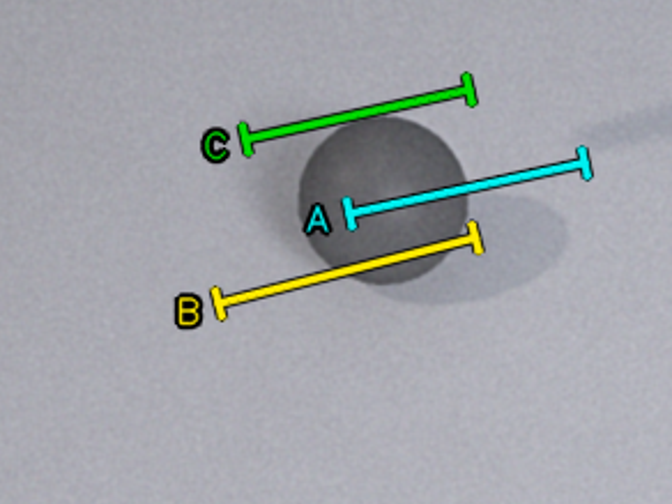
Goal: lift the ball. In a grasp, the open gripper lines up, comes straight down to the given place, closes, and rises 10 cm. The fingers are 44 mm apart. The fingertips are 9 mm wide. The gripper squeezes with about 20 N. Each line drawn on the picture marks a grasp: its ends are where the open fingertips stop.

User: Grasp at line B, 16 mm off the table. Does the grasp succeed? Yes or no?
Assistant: No
